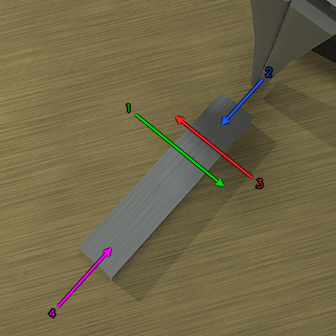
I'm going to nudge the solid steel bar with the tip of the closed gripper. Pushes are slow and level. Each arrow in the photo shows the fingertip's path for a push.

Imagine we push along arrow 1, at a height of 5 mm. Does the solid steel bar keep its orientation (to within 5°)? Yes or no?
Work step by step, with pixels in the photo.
The push goes from [136, 114] to [222, 185].
In the photo, it goes mostly right.
The center of mass is at [168, 184].
The push's line passes above the center of mass.
Pushing right, above the center of mass, turns it clockwise.
Answer: No
